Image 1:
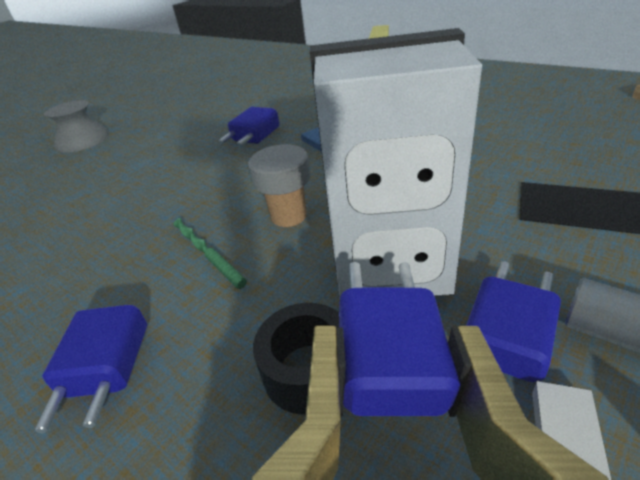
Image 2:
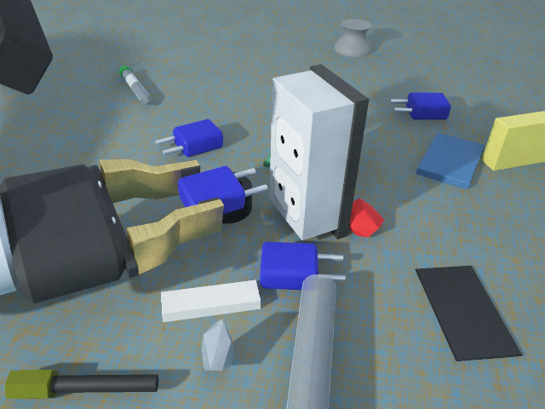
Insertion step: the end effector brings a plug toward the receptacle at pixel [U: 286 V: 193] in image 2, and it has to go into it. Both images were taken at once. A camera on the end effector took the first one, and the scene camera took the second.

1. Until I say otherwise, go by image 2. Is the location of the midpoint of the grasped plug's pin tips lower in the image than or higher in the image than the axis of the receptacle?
Higher

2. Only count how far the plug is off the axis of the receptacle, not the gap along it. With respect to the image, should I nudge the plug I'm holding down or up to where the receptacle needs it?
down

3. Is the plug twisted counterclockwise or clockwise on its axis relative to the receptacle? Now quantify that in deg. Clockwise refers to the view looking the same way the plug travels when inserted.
Clockwise, 7 degrees

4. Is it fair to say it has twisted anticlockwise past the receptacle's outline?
No

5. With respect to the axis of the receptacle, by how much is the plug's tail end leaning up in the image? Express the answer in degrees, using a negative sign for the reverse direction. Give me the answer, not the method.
-1
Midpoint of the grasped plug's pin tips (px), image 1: (379, 265)
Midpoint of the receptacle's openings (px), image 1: (398, 259)
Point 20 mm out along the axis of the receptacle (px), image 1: (405, 292)
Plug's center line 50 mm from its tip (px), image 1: (398, 383)
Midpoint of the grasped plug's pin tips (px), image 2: (260, 178)
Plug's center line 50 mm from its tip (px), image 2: (193, 198)
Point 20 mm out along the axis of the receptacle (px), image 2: (261, 201)
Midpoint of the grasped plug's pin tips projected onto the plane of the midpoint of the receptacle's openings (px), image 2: (280, 173)
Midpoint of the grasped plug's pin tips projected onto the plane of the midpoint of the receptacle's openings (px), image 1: (375, 239)

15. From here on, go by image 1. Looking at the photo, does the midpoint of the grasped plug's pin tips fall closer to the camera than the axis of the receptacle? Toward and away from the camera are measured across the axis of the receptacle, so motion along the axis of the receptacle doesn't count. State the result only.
Yes

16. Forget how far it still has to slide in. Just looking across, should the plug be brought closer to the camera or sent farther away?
farther away
